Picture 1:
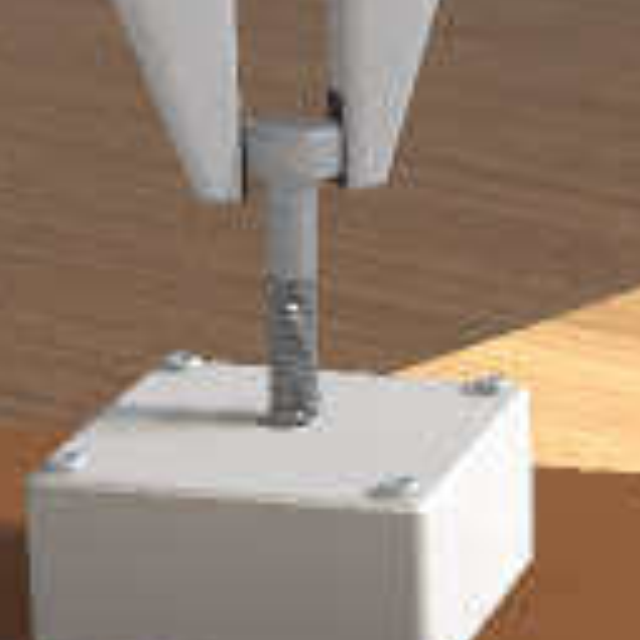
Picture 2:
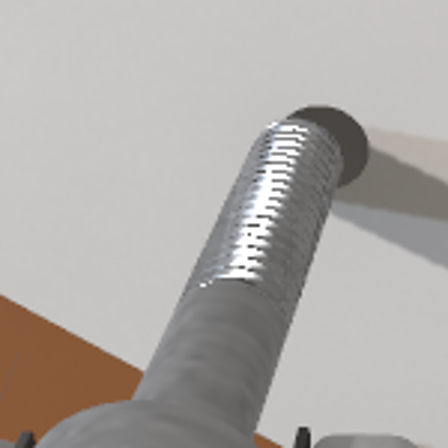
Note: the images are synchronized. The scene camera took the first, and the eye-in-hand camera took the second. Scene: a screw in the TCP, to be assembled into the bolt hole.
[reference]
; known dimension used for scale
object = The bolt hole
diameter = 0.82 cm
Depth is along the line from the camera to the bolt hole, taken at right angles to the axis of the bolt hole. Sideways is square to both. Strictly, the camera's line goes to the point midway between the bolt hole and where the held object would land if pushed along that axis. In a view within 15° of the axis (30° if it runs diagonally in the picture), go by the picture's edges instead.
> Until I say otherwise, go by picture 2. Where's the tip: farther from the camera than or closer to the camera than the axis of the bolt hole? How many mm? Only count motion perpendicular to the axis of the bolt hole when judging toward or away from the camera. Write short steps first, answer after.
Picture 2: tip at (298, 156), bolt hole at (321, 148)
Picture 1: tip at (294, 417), bolt hole at (283, 421)
Let g be the gap along the axis, d the offset away from picture 2's camera, and s the offset to the right in picture 2
s ≈ -1.7 mm
In picture 2 it looks 1.2 mm out along the axis: 0.51 g + 0.86 d + 0.01 s = 1.2
In picture 1 it looks 0.6 mm out along the axis: 0.96 g + 0.28 d + 0.01 s = 0.6
Solving: g = 0.3 mm, d = 1.3 mm
Final answer: Farther, 1.3 mm

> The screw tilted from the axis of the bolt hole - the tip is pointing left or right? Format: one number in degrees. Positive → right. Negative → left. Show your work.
Tip at (298, 156)
30 mm back along its center line: (201, 399)
If it were straight, that would be at (211, 398)
The difference has a component of 9.4 px left
At about 16.11 px/mm, that's 9.4 / 16.11 = 0.6 mm
Its back end leans asin(0.6 / 30) = 1° that way, so its tip points right
Final answer: 1

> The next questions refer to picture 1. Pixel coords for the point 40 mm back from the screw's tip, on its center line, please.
(290, 162)

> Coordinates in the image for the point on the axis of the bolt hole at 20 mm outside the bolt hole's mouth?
(278, 295)

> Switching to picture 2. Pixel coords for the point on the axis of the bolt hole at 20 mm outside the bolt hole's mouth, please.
(275, 289)

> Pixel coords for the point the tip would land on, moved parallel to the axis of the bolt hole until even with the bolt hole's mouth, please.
(298, 155)

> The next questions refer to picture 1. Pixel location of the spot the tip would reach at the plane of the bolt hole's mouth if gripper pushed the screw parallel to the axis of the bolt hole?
(294, 418)
